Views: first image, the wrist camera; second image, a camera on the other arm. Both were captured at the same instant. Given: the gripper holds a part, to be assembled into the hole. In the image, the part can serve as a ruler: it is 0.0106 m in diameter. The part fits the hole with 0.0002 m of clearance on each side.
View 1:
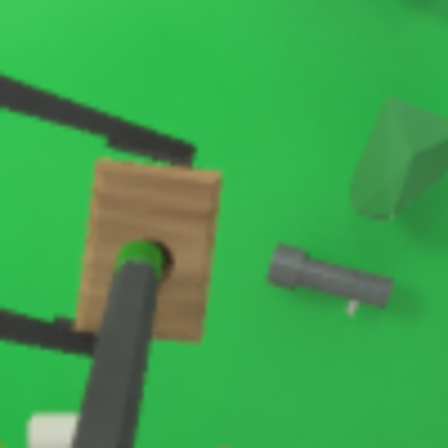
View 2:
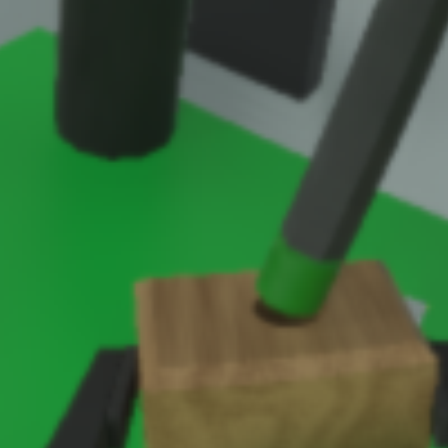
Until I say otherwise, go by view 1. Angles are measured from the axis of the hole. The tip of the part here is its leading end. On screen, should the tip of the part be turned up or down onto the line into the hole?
down
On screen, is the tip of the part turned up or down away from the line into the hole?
up
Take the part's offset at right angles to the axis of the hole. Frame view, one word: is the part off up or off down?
up
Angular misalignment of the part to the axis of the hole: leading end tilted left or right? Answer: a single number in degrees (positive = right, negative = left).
4
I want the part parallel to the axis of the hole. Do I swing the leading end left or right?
Left
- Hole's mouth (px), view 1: [150, 262]
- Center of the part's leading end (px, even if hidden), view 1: [139, 258]
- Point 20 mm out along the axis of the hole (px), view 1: [150, 273]
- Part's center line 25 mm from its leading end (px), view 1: [129, 312]
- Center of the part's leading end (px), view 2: [286, 299]
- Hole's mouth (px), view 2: [289, 307]
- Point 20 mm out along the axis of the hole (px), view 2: [290, 192]
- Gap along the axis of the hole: 3 mm
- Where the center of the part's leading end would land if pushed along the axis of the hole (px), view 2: [285, 317]
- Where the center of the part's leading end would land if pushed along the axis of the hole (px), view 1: [140, 257]
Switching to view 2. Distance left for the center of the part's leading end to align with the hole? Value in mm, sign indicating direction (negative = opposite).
-1
